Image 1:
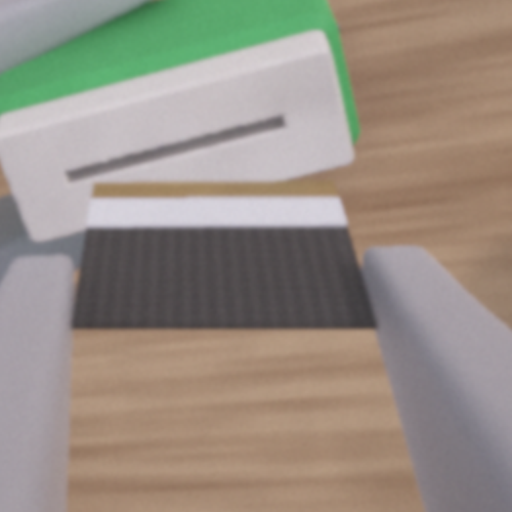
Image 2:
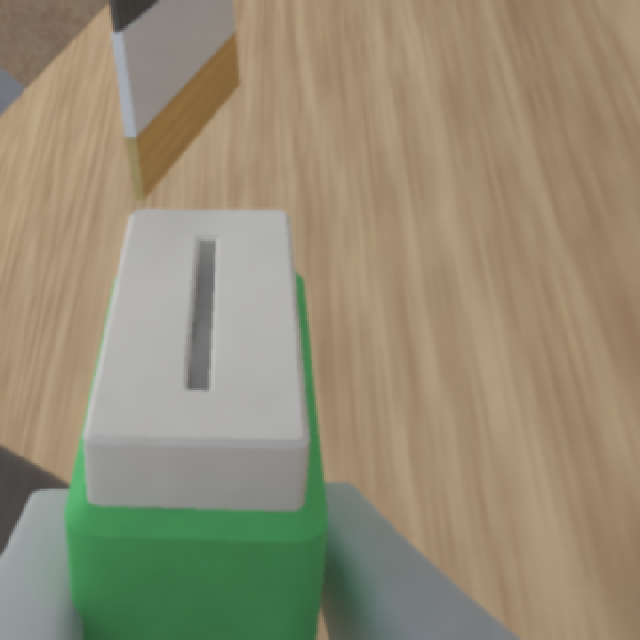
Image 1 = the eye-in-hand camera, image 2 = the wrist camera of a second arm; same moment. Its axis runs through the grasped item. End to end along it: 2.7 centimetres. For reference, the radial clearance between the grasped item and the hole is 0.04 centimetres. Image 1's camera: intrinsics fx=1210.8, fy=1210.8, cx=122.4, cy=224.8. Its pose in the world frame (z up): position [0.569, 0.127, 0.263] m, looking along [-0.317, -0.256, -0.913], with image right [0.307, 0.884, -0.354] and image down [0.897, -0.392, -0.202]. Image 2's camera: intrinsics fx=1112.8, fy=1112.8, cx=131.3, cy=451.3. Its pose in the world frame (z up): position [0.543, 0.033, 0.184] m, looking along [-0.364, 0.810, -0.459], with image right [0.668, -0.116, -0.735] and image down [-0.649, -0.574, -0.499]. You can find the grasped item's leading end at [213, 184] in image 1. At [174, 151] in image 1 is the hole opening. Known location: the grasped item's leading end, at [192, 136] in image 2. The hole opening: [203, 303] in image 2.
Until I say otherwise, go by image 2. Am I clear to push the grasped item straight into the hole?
Not yet. Swing the grasped item's tail end 6° right, pivoting on its leading end. Turn it 15° counterclockwise, as seen from its tail end. Move the grasped item 0.8 mm right and 3.8 mm toward the camera. Then push it straight in.
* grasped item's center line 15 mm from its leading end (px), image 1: [218, 254]
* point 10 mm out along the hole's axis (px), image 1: [176, 198]
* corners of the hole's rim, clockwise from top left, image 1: [64, 173], [283, 116], [286, 128], [68, 184]
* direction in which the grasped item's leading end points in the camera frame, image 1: [0.04, -0.41, 0.91]
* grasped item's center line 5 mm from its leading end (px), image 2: [185, 62]
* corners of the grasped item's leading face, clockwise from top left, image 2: [230, 86], [238, 85], [145, 199], [135, 198]
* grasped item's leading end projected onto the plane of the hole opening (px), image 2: [192, 279]
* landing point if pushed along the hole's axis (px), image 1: [207, 133]
